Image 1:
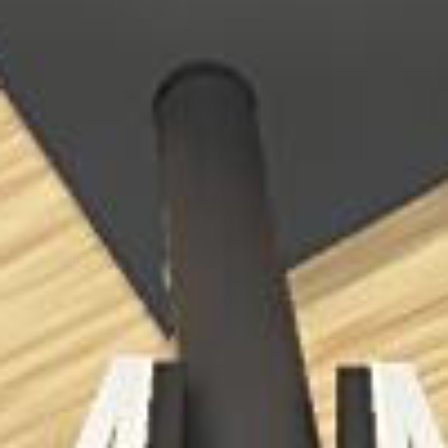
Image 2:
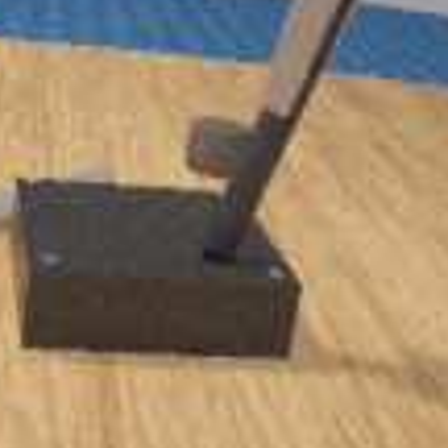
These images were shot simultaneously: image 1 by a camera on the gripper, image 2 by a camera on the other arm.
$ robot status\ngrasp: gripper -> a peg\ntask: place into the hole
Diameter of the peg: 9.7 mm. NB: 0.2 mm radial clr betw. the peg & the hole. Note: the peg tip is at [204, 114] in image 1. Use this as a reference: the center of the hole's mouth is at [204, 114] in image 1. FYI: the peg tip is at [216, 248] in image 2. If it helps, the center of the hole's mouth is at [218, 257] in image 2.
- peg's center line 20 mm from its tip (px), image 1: [222, 236]
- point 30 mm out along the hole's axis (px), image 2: [235, 145]
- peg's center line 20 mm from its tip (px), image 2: [249, 179]
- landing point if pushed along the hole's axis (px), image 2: [215, 256]
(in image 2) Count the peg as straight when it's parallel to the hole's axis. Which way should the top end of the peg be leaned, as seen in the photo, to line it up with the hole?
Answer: Left
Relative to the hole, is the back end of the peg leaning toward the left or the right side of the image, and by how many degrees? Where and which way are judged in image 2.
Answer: Toward the right side, 16 degrees
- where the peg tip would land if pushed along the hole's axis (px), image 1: [205, 107]
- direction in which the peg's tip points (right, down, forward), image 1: [-0.05, -0.42, 0.91]
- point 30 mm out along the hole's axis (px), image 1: [191, 223]
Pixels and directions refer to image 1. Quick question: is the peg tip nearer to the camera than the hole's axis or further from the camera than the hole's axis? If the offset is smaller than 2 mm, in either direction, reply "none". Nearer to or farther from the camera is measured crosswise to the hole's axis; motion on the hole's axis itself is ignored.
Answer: none
